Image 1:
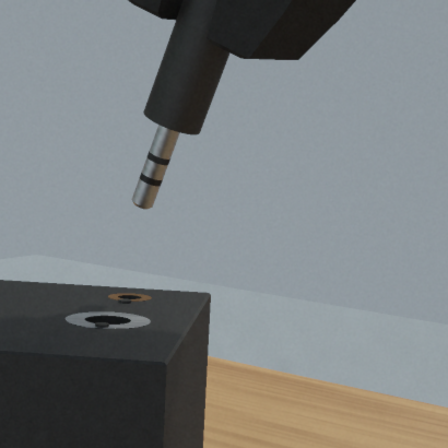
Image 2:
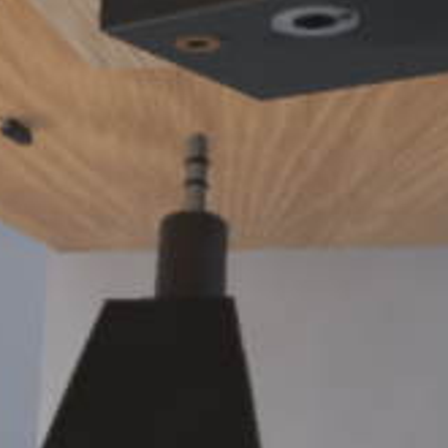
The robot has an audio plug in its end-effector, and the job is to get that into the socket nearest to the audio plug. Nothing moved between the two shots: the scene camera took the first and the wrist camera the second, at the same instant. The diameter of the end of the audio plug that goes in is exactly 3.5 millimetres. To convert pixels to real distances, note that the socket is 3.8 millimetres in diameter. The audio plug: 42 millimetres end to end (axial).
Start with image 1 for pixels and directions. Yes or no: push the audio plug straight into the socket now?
No. Swing the audio plug's rear end 17.3 degrees left and 12.2 degrees farther from the camera, pivoting on its tip. Move the audio plug 1.3 mm left and 1.4 mm farther from the camera. Then guide it straight in.
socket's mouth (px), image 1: [129, 297]
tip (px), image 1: [141, 205]
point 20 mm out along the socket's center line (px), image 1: [134, 171]
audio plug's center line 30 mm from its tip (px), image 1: [209, 20]
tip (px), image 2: [198, 137]
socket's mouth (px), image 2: [197, 44]
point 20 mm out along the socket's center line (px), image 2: [197, 176]
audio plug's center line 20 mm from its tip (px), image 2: [191, 268]
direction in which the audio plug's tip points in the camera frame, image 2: [0.00, -0.76, 0.65]
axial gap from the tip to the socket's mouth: 14.8 mm
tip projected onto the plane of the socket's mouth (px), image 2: [199, 40]
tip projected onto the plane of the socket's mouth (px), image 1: [137, 299]
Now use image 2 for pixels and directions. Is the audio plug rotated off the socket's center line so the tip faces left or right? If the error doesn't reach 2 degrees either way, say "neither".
right
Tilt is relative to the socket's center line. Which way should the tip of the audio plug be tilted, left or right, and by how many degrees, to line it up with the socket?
Left, 2.5 degrees
